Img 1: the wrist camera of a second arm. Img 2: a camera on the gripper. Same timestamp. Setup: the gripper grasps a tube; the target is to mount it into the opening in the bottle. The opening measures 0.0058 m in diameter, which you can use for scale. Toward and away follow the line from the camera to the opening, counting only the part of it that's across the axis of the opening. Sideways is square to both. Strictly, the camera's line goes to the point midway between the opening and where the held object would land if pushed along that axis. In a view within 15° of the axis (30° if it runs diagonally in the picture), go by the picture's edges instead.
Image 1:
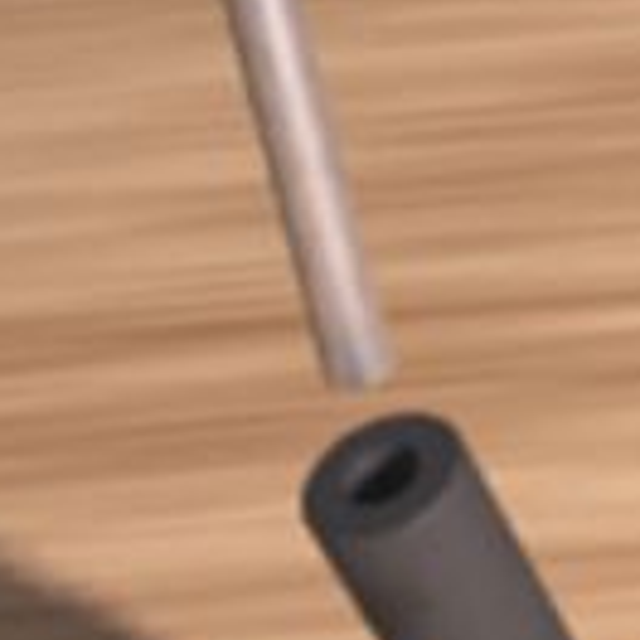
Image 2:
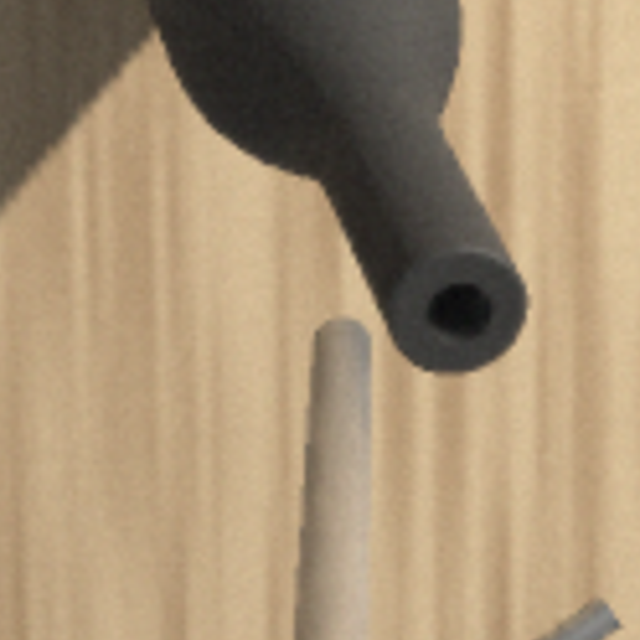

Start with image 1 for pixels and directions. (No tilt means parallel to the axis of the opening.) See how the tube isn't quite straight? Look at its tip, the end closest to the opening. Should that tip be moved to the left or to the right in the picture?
Right
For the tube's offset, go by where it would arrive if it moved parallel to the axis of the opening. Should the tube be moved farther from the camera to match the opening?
No
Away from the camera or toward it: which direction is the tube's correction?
Toward the camera.
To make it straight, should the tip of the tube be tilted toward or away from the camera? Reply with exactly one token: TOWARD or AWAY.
AWAY
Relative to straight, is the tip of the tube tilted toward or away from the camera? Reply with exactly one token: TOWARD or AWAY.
TOWARD
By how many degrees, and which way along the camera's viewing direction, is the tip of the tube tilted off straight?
8° toward the camera
